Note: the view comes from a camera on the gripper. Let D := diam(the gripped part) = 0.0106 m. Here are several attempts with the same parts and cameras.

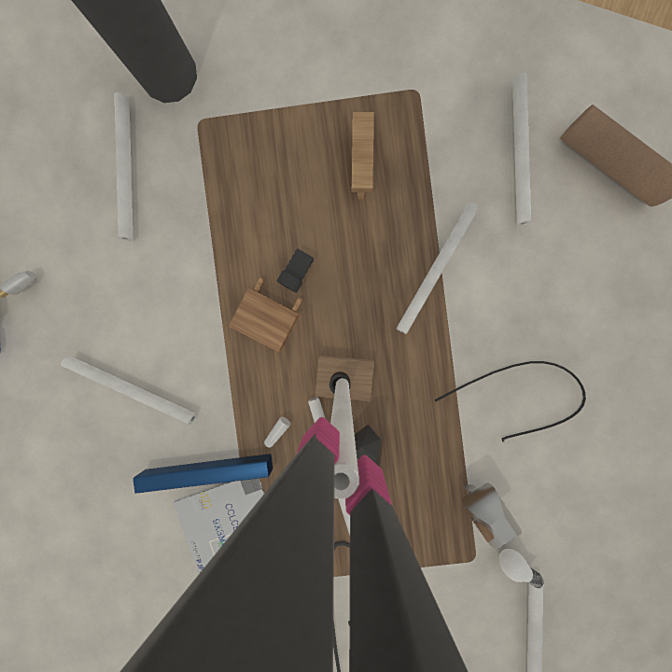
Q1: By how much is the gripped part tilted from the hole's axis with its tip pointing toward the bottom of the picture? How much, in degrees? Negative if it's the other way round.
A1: 0

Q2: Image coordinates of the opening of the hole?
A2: (339, 384)

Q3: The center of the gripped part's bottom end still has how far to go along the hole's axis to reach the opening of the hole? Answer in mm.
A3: Unclear from nearly end-on: about 0 to 18 mm. A look from the side would help.

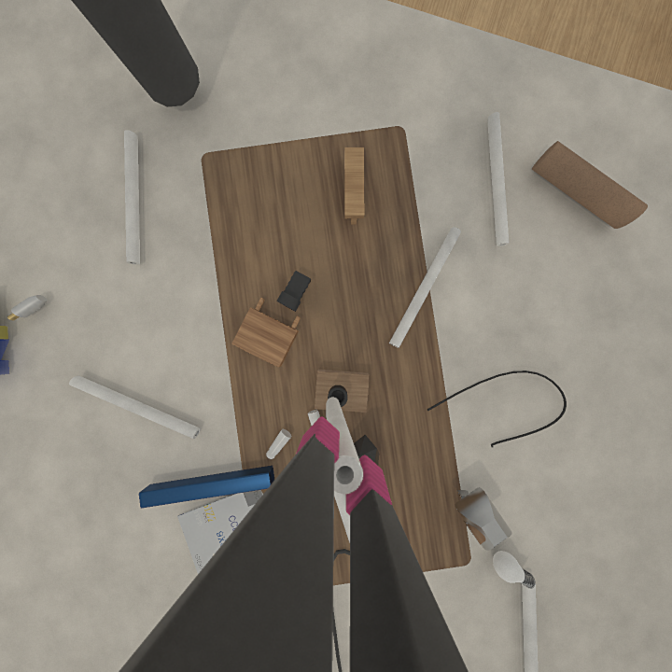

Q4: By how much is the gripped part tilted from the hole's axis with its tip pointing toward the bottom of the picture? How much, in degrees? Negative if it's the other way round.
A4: 6

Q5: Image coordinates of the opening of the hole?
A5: (337, 397)

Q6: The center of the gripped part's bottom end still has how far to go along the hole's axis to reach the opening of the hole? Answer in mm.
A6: Unclear from nearly end-on: about 11 to 34 mm. A look from the side would help.

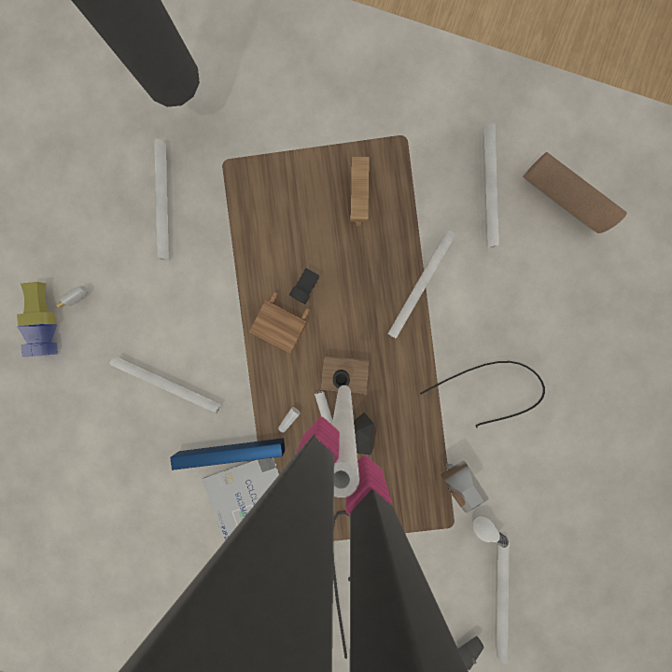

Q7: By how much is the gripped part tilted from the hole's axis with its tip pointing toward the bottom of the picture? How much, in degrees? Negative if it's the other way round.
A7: 3

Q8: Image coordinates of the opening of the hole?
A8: (341, 380)

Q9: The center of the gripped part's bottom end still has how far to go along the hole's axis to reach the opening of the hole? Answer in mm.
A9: Unclear from nearly end-on: about 42 to 69 mm. A look from the side would help.
